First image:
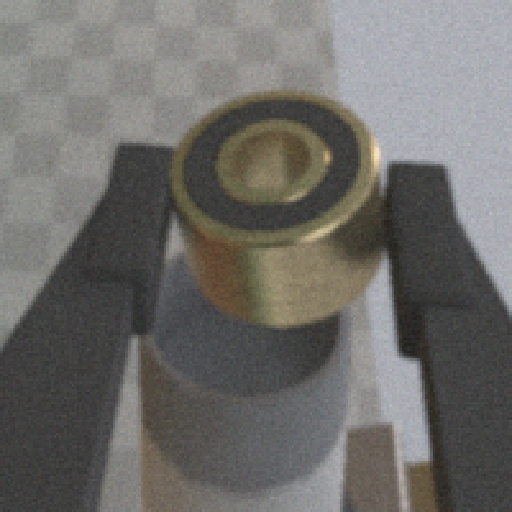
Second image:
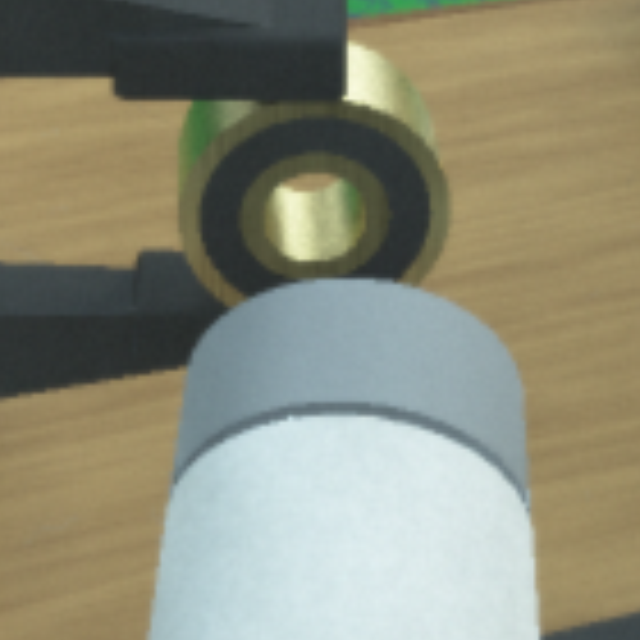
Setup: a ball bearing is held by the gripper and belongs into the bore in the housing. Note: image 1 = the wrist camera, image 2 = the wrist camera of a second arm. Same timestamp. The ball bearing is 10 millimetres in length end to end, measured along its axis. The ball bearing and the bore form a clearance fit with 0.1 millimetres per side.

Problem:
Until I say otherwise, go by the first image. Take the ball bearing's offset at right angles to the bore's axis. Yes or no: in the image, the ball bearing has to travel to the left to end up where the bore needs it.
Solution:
Yes
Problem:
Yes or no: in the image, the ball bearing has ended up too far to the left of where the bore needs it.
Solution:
No
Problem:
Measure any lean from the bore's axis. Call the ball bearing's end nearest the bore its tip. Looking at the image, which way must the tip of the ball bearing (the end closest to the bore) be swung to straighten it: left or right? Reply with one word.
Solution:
left
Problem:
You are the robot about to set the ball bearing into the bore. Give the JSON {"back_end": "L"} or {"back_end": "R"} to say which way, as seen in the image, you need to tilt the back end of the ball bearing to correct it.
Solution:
{"back_end": "R"}
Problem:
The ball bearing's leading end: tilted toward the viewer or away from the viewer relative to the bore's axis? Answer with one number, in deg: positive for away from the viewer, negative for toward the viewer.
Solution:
6
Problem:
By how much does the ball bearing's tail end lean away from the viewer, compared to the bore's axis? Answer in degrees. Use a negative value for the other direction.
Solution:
-6
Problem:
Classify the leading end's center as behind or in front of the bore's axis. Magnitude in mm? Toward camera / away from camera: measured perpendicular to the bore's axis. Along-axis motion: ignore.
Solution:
In front, 3.2 mm
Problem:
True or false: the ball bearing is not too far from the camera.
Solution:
True
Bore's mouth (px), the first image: [244, 311]
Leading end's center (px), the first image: [285, 234]
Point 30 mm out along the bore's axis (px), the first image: [250, 62]
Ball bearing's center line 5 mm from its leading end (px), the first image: [277, 196]
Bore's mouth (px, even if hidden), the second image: [352, 394]
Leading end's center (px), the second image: [314, 218]
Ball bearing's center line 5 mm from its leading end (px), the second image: [310, 182]
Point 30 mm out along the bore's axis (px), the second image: [363, 115]
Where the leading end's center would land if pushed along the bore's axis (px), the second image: [305, 352]
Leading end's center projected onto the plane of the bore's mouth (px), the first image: [281, 340]
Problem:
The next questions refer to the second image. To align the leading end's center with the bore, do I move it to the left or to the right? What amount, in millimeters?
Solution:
Right, 3.3 mm
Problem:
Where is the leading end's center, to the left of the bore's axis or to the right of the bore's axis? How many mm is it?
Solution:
Left, 3.3 mm
